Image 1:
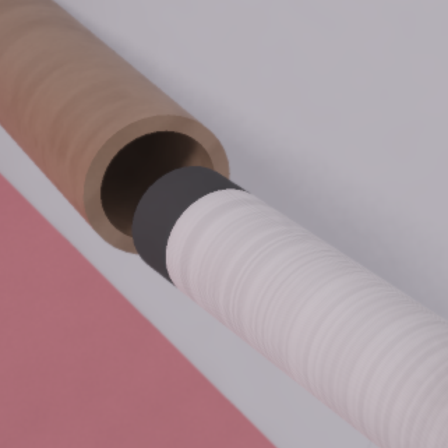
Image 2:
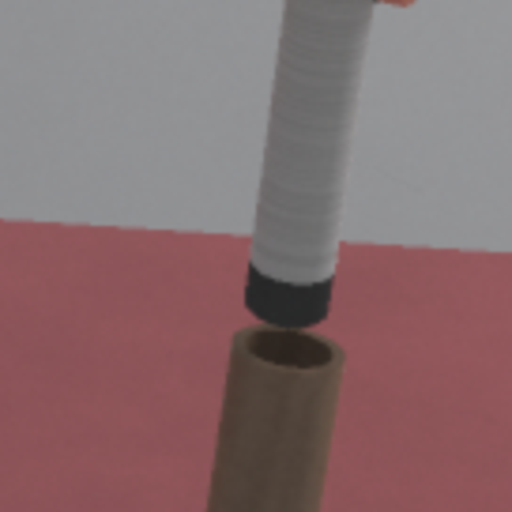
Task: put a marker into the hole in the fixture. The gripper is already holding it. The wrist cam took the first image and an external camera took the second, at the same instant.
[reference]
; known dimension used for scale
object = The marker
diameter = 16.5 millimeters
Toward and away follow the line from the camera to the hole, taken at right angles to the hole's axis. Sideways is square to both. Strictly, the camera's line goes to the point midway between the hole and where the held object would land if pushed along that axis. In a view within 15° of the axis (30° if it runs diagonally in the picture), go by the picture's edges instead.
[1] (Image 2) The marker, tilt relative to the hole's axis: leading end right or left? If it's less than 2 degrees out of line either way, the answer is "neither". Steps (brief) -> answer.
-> Leading end at (285, 309)
50 mm back along its center line: (318, 79)
If it were straight, that would be at (323, 70)
The difference has a component of 3.3 px left
At about 5.35 px/mm, that's 3.3 / 5.35 = 0.6 mm
Its tail end leans asin(0.6 / 50) = 1° that way, so its leading end points right
=> neither
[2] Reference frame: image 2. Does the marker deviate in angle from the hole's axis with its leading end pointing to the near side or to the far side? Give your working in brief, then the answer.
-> Leading end at (285, 309)
50 mm back along its center line: (318, 79)
If it were straight, that would be at (323, 70)
The difference has a component of 8.8 px to the near side
At about 1.74 px/mm, that's 8.8 / 1.74 = 5.1 mm
Its tail end leans asin(5.1 / 50) = 6° that way, so its leading end points to the far side
=> far side
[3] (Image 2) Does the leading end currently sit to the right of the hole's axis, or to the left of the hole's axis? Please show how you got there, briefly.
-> Leading end at (285, 309), hole at (288, 348)
Gap along the axis ≈ 7.8 mm
Pushed straight in, it lands at (279, 346)
Its miss has a component of 9.0 px left
Scale that way ≈ 5.2 px/mm
Offset = 9.0 / 5.2 = 1.7 mm
=> left
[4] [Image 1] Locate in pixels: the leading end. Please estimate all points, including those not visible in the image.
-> (182, 218)
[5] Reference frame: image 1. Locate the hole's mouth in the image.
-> (159, 186)
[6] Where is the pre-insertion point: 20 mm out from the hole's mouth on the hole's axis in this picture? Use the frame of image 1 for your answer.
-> (217, 242)
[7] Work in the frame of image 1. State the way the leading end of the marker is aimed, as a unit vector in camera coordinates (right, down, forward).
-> [-0.68, -0.39, 0.62]
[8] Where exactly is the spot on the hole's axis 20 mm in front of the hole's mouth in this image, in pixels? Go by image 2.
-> (303, 254)
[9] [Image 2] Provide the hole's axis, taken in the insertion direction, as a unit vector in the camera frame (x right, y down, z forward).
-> [-0.09, 0.95, 0.31]
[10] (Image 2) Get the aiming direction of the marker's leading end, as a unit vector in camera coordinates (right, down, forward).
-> [-0.06, 0.92, 0.40]
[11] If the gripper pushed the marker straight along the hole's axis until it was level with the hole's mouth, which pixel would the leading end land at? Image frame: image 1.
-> (161, 197)
